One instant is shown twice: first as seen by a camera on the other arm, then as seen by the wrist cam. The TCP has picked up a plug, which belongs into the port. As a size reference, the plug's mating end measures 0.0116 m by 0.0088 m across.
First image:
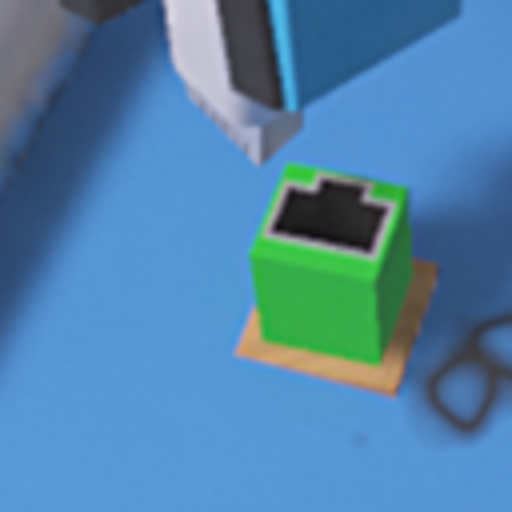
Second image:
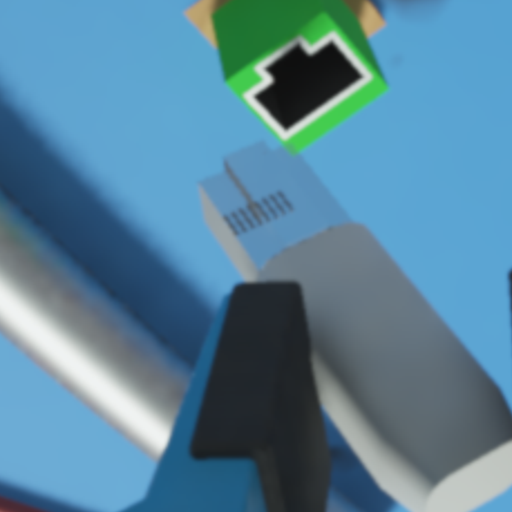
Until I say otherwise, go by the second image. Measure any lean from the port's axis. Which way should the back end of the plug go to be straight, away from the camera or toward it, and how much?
Toward the camera, 13 degrees.

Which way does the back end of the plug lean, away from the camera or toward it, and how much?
Away from the camera, 13 degrees.

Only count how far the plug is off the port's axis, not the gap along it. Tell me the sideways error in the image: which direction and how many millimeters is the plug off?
Left, 9.8 mm

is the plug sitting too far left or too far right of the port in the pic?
too far left

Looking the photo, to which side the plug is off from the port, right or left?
Left

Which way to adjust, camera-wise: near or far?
Near.

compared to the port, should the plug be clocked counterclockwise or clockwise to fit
counterclockwise

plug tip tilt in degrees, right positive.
-17
